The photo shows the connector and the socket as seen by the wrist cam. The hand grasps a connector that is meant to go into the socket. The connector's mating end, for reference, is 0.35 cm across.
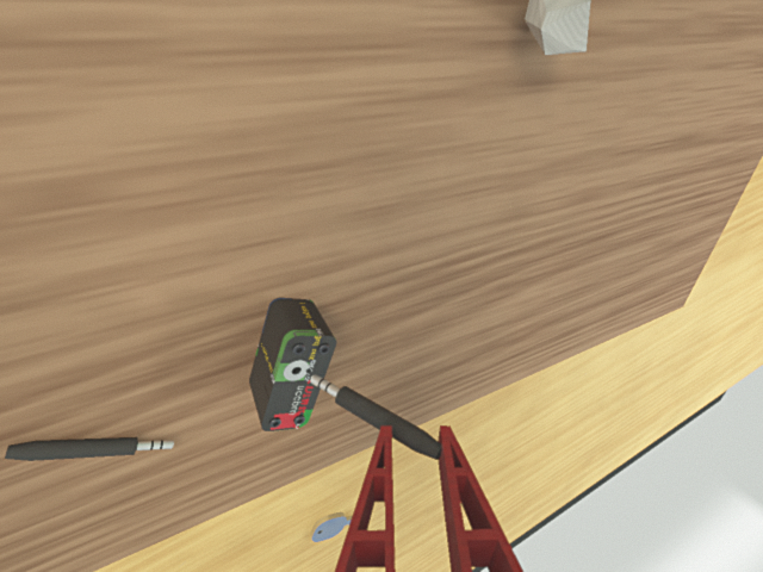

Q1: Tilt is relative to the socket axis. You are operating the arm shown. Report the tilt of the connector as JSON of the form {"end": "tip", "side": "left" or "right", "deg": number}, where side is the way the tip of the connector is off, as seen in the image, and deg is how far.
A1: {"end": "tip", "side": "left", "deg": 27.0}
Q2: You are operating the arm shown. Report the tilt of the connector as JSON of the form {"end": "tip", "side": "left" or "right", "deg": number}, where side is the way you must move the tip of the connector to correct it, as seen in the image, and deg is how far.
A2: {"end": "tip", "side": "right", "deg": 27.0}
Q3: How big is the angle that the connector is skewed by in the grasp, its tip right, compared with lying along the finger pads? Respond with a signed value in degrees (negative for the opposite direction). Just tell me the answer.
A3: -53.3
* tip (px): [313, 378]
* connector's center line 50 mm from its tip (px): [431, 447]
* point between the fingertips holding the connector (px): [414, 438]
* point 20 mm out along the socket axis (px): [312, 409]
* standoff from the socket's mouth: 0.7 cm
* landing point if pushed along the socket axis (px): [307, 365]
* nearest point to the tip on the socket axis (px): [302, 383]
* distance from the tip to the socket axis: 0.4 cm
